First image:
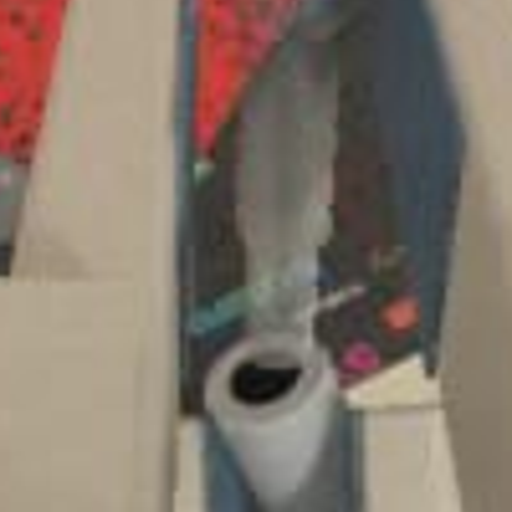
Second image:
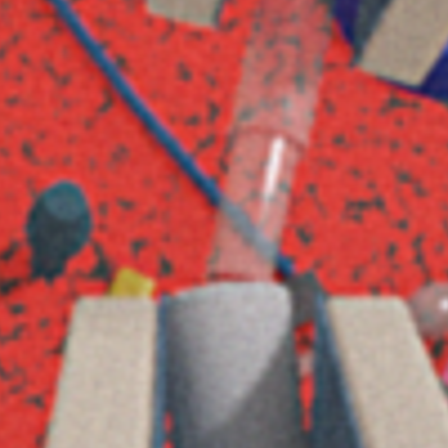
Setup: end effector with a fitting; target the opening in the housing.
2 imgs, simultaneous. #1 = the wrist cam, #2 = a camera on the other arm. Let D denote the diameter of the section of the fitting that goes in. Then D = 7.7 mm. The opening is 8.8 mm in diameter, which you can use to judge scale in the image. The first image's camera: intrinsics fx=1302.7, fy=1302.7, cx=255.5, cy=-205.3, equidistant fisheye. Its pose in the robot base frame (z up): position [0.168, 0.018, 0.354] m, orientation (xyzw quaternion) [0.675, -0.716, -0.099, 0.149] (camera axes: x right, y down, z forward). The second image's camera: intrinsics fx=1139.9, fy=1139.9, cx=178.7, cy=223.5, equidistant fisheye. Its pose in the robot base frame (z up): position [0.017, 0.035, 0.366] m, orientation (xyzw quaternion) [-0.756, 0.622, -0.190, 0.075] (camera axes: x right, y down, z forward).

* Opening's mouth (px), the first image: [264, 377]
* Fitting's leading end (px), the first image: [278, 347]
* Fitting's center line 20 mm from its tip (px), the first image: [283, 214]
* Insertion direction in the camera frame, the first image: [0.31, 0.88, 0.35]
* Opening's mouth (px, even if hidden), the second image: [221, 300]
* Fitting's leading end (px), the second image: [236, 286]
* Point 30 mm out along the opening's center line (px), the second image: [190, 63]
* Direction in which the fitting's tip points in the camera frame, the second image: [-0.22, 0.90, -0.38]
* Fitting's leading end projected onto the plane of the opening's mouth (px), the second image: [238, 304]
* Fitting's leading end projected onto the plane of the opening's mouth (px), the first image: [283, 359]
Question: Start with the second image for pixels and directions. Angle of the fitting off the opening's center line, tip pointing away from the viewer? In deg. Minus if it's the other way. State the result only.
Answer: -5
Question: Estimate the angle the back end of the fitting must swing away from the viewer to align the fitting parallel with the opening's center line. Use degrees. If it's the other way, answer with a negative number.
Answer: -5
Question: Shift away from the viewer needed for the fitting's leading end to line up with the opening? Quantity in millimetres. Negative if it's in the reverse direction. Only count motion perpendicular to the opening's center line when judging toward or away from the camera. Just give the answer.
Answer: -3
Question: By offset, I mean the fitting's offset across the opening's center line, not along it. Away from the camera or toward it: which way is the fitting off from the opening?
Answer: away
